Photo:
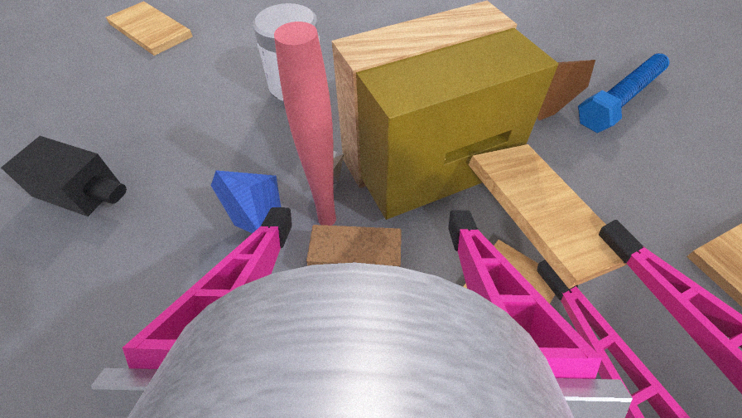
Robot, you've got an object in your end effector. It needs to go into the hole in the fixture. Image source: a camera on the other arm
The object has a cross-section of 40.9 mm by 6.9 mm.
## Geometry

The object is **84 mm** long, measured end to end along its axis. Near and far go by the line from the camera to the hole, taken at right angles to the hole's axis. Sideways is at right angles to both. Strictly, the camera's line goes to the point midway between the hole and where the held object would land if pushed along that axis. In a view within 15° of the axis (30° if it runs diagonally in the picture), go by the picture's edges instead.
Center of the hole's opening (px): (478, 147)
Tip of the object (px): (498, 154)
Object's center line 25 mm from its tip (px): (525, 184)
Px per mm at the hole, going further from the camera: 0.9
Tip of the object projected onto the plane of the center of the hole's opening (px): (493, 148)
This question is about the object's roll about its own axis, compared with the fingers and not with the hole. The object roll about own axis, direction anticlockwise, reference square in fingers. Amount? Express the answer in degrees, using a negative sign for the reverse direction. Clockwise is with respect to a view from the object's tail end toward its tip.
-28
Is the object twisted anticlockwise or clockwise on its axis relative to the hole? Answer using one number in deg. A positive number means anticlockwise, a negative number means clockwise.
-11
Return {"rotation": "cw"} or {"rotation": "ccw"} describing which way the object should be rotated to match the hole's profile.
{"rotation": "ccw"}
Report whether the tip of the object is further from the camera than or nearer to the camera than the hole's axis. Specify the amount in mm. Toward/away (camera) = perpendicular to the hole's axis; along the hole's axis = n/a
11.7 mm further
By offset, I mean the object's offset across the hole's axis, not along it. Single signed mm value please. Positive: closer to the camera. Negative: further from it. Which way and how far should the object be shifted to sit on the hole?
11.7
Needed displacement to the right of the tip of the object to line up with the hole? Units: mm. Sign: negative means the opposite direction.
-6.0
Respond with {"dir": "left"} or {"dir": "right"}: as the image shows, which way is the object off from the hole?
{"dir": "right"}
